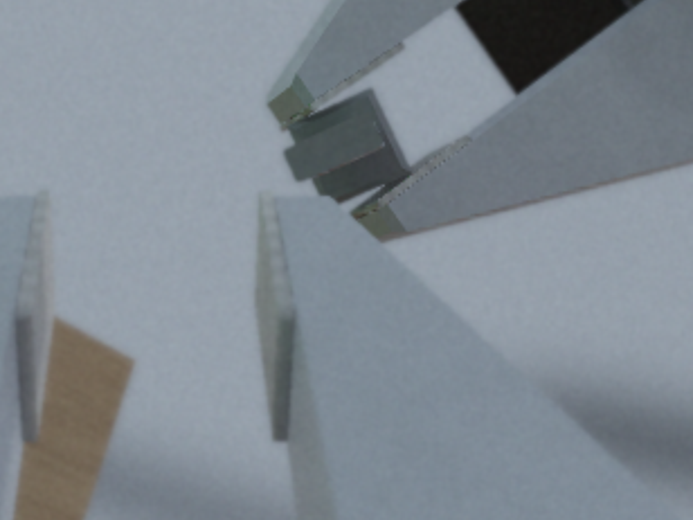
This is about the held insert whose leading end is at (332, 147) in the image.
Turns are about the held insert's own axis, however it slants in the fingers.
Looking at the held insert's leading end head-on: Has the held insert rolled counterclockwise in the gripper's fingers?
no
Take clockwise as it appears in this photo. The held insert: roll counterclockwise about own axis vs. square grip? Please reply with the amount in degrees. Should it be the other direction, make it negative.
-10
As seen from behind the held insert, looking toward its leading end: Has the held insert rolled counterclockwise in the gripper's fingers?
yes
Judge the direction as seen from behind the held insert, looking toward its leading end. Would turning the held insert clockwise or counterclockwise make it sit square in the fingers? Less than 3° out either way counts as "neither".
clockwise
